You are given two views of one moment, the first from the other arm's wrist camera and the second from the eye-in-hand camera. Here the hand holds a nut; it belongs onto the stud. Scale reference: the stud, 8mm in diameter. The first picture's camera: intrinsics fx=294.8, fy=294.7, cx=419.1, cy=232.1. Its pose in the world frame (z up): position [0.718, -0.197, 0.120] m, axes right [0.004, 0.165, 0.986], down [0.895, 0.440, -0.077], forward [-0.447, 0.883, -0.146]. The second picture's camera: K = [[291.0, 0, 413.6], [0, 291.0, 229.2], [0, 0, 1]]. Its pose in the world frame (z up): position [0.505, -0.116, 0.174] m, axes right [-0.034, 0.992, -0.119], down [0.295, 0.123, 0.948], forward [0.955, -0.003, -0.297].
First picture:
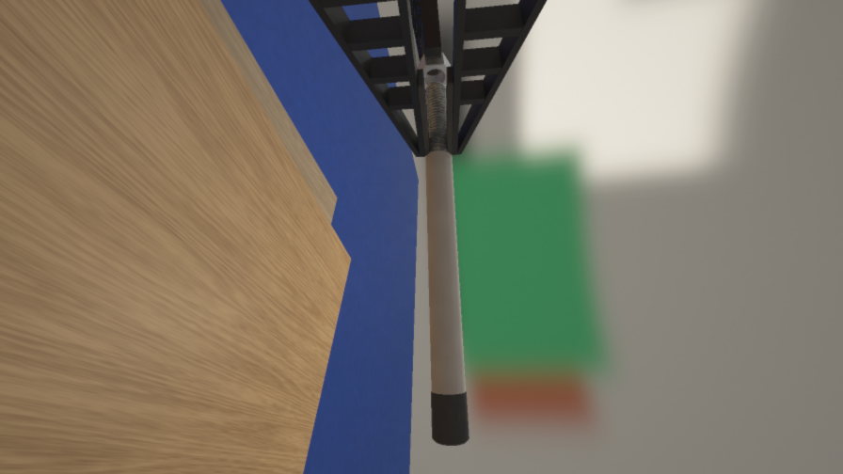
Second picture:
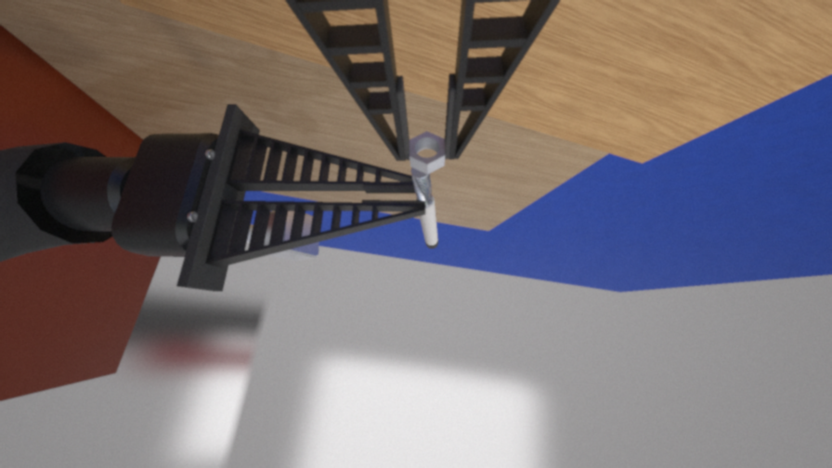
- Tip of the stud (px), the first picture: (435, 88)
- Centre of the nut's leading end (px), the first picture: (435, 78)
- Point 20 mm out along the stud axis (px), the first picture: (434, 51)
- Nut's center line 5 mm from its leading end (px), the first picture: (433, 69)
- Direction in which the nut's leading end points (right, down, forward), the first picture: [0.08, 0.93, -0.37]
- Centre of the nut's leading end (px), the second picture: (427, 158)
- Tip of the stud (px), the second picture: (420, 170)
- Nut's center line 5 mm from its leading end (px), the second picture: (427, 150)
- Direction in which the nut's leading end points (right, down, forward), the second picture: [0.05, 0.36, 0.93]
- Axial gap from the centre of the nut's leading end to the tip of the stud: 9.0 mm
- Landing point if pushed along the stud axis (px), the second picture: (428, 169)
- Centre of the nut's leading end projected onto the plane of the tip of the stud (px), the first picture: (435, 95)
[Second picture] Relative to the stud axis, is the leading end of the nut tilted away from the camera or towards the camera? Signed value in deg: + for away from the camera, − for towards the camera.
-4
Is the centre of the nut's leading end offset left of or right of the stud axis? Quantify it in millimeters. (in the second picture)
3.5 mm right
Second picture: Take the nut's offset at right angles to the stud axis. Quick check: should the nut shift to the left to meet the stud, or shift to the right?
It should shift to the left.
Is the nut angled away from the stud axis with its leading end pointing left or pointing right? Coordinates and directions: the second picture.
Left
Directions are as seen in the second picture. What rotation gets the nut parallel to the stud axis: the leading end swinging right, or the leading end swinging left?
Right
